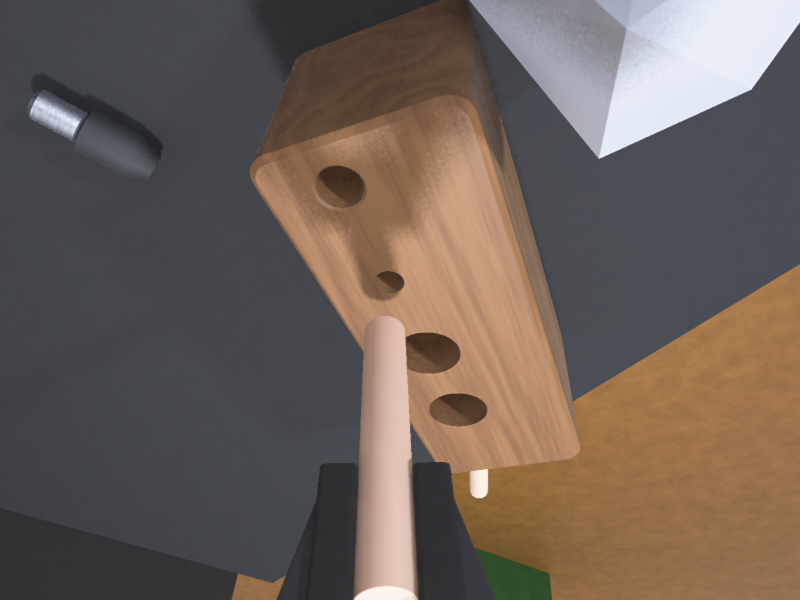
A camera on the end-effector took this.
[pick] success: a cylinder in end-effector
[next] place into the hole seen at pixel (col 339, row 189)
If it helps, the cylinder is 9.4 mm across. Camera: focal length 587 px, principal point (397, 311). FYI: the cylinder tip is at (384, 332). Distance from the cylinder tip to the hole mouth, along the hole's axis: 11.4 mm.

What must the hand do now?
Swing the cylinder's back end 3 deg to the left and 13 deg away from the viewer, pivoting on its tip. Move the cylinder 0.015 m to the left and 0.030 m toward the viewer. Then guide it straight in.
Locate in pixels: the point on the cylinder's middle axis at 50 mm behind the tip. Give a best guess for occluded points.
(385, 515)
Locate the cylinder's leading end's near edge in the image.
(387, 316)
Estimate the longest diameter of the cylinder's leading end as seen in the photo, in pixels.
40 px
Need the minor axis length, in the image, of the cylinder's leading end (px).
32 px
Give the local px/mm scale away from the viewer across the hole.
4.0
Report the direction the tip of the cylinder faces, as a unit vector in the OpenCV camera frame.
[-0.02, -0.56, 0.83]
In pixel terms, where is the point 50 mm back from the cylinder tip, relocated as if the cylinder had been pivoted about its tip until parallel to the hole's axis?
(361, 547)
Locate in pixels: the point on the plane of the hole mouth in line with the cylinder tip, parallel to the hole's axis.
(388, 297)
